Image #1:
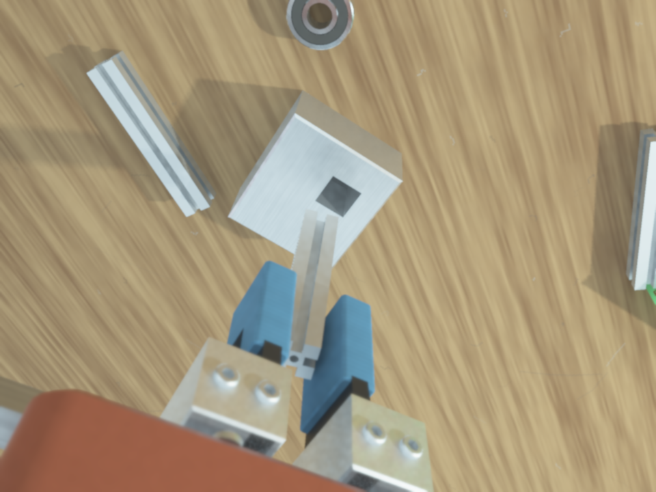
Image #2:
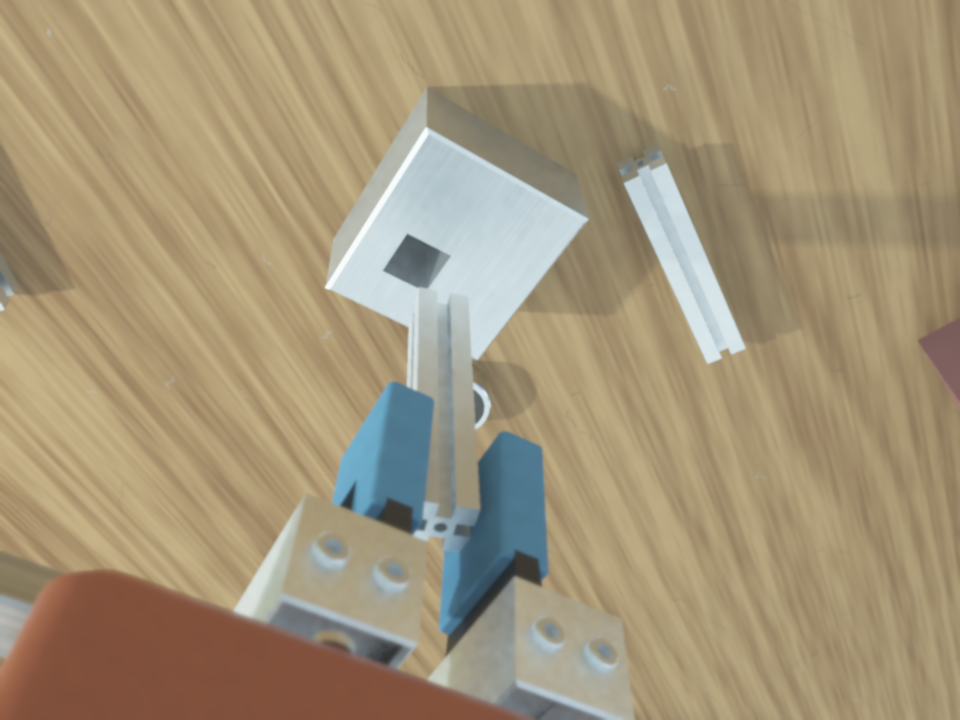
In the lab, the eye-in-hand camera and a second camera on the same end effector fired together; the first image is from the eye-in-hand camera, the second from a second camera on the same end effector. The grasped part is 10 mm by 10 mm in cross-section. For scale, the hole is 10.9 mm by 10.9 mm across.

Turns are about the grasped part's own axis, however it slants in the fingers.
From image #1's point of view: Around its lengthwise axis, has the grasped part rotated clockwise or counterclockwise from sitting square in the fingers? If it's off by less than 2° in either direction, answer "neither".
counterclockwise

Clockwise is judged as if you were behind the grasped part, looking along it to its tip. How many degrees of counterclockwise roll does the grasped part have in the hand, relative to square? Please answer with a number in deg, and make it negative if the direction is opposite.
15
